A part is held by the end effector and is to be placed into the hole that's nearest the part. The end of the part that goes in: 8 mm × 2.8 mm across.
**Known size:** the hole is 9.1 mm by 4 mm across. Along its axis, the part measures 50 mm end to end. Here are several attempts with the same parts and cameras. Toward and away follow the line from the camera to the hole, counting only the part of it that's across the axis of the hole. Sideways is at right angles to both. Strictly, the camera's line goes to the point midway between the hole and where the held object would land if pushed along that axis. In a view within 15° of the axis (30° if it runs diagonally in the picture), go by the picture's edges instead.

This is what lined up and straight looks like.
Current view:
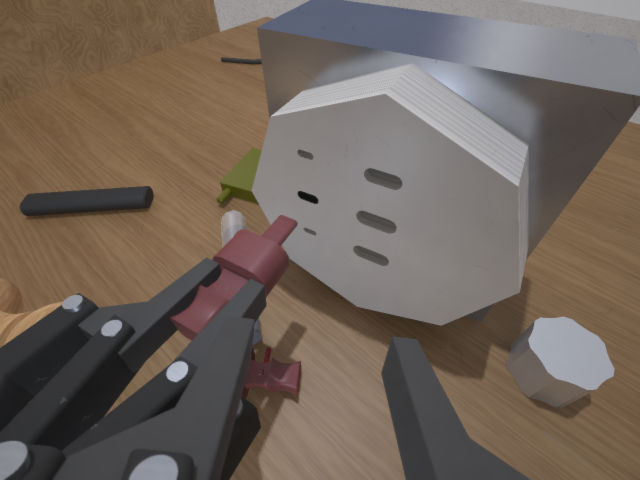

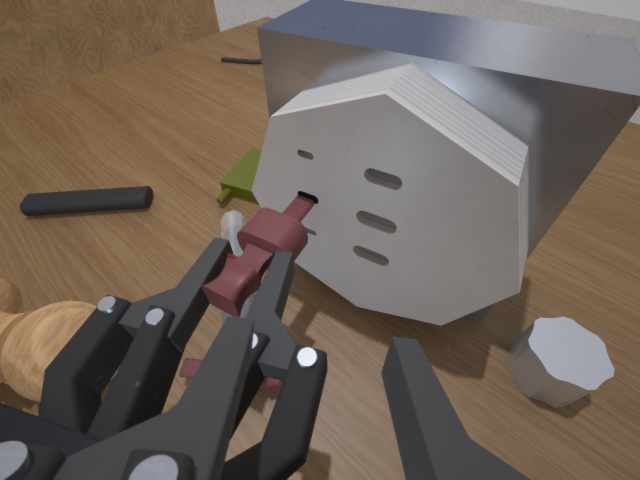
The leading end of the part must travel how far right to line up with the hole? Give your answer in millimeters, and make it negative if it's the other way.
0
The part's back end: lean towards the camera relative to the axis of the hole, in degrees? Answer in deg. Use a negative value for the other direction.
0.3
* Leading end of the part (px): (305, 200)
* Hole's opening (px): (307, 197)
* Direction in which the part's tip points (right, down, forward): [0.47, -0.67, 0.57]

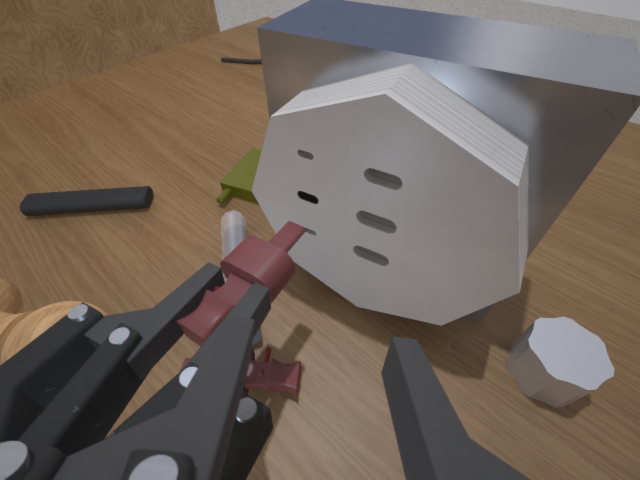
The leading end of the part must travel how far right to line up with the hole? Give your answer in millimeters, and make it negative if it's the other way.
-4
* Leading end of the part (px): (296, 226)
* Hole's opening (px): (307, 197)
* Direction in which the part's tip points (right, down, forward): [0.52, -0.65, 0.55]

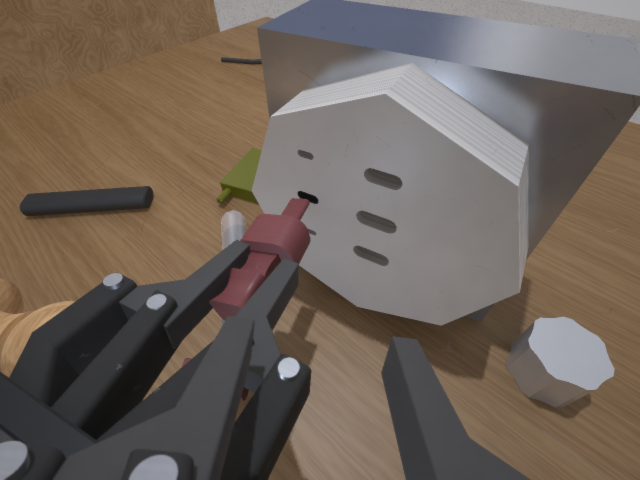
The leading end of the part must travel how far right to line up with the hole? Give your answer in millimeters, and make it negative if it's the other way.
1
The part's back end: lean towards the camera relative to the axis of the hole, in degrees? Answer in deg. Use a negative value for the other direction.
5.0
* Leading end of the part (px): (300, 201)
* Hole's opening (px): (307, 197)
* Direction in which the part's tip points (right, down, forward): [0.34, -0.71, 0.62]

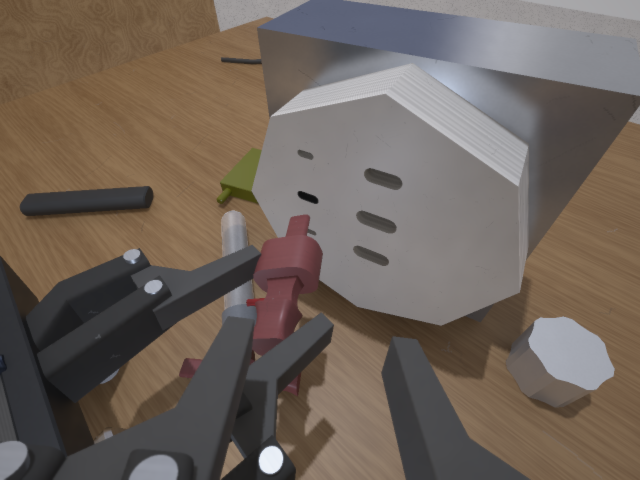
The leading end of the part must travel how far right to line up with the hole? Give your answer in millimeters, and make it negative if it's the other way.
-3
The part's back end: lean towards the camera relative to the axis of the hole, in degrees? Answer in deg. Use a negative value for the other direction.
11.5
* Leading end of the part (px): (300, 217)
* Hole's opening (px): (307, 197)
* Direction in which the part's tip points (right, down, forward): [0.12, -0.75, 0.65]
